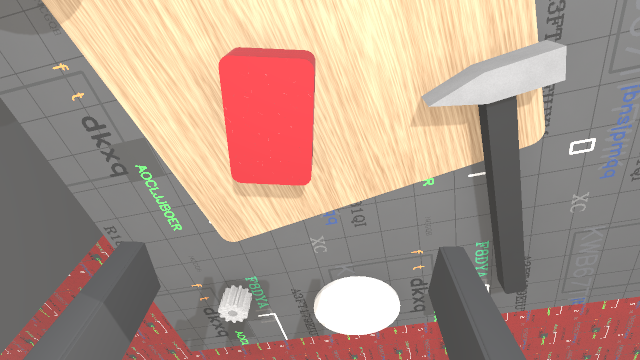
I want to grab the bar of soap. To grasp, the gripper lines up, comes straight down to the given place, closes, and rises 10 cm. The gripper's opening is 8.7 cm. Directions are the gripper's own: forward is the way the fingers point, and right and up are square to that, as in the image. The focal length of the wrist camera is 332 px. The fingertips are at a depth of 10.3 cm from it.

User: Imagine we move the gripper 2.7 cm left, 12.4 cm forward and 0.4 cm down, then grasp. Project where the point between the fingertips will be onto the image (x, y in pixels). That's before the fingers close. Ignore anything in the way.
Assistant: [268, 125]

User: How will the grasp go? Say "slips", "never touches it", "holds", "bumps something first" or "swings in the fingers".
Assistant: never touches it
